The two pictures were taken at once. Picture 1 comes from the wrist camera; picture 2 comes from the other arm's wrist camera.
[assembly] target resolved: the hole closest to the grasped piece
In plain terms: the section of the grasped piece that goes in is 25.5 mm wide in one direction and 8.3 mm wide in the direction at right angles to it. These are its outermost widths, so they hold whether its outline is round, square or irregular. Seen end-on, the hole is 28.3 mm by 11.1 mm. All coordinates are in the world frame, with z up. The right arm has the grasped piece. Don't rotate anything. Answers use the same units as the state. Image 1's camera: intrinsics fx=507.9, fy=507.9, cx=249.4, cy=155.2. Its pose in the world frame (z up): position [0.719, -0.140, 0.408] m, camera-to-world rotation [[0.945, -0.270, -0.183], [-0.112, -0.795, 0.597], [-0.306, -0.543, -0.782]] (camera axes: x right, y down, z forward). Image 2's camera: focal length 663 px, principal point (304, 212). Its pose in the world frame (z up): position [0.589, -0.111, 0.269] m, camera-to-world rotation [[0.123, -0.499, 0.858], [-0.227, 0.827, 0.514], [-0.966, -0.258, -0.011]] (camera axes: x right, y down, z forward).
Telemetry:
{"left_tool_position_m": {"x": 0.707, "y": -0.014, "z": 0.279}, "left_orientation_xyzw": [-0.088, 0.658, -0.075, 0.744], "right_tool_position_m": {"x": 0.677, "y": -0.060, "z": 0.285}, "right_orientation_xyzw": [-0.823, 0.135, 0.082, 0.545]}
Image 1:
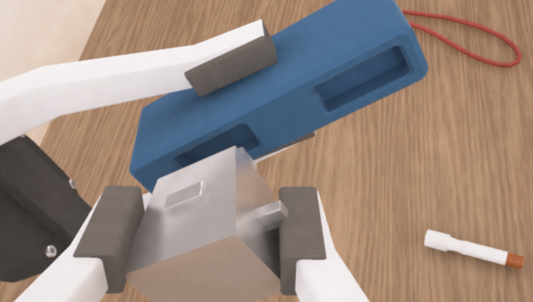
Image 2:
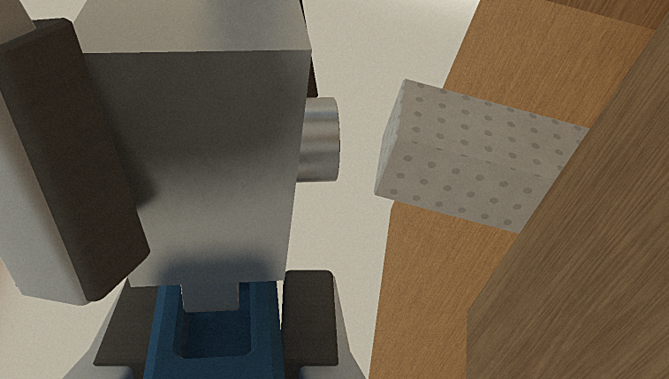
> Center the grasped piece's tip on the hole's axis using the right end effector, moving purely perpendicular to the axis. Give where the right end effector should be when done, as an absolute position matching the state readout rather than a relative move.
{"x": 0.677, "y": -0.060, "z": 0.285}
